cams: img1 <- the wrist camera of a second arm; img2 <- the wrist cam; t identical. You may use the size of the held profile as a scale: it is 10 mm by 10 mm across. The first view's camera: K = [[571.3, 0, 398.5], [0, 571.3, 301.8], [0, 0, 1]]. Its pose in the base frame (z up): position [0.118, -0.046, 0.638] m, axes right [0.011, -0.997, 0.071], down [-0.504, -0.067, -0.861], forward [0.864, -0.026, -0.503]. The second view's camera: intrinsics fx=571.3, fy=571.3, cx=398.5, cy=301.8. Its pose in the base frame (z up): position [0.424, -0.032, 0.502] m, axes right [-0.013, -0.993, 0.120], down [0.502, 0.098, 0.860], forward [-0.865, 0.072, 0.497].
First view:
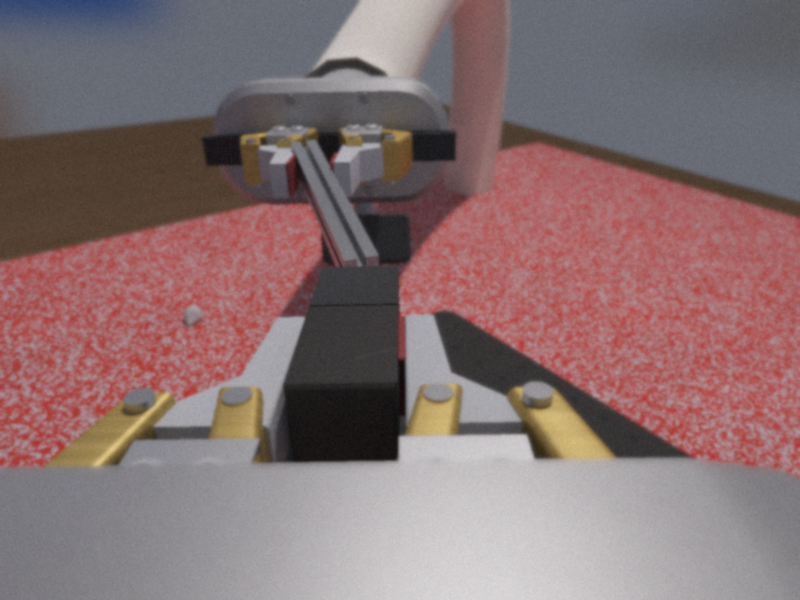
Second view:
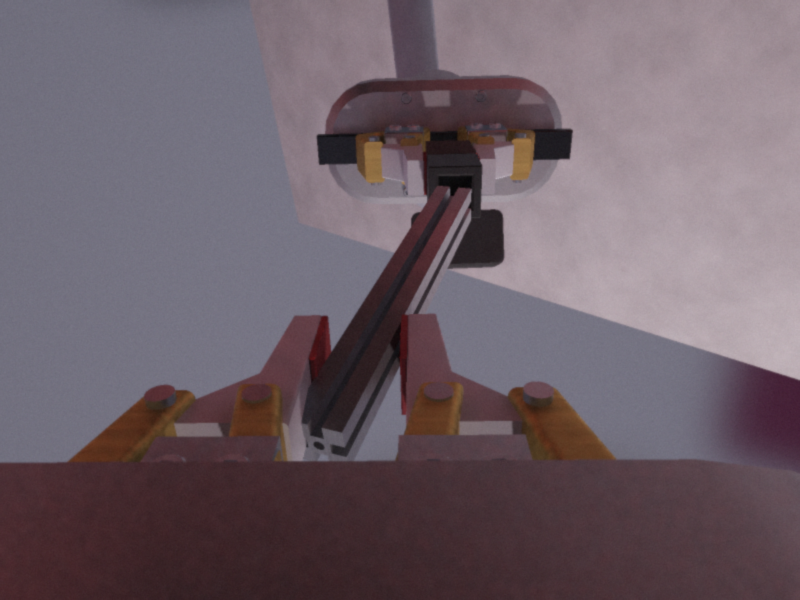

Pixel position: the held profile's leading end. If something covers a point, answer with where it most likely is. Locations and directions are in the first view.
(361, 272)
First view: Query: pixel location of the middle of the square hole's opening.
(362, 300)
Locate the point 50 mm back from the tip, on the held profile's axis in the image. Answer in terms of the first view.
(325, 197)
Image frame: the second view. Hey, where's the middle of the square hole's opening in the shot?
(455, 192)
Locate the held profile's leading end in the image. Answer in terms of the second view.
(454, 203)
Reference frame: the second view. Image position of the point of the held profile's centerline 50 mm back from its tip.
(398, 303)
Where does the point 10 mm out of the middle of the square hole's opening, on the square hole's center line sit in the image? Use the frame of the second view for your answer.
(457, 200)
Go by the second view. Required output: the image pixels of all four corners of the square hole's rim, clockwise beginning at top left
(438, 176), (472, 176), (471, 208), (438, 209)
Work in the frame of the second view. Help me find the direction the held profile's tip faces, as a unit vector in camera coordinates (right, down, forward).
[0.33, -0.58, 0.74]
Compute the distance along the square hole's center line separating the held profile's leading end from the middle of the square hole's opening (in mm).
28.0 mm
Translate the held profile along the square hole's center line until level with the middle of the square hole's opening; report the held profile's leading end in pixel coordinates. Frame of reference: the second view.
(448, 180)
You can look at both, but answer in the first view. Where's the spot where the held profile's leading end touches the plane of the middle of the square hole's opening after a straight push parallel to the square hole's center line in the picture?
(354, 315)
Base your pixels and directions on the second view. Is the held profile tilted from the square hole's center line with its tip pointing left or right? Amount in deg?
Right, 18°
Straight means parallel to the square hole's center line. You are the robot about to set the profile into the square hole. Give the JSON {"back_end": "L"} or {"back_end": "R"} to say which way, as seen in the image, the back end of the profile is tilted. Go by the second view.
{"back_end": "L"}
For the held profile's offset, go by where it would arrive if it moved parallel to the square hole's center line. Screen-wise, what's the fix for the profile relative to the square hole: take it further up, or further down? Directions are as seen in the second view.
Take it further down on the screen.
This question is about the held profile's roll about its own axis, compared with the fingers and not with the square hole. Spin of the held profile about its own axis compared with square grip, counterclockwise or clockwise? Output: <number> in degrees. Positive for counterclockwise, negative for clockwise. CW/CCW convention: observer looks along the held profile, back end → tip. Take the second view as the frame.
2
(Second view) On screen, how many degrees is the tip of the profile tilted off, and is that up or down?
12°, up
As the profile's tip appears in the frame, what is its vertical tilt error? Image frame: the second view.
Tip tilted up
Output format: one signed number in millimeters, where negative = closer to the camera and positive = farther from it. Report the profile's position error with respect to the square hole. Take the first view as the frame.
4.6
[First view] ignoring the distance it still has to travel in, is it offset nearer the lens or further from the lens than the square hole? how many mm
further from the lens, 4.6 mm
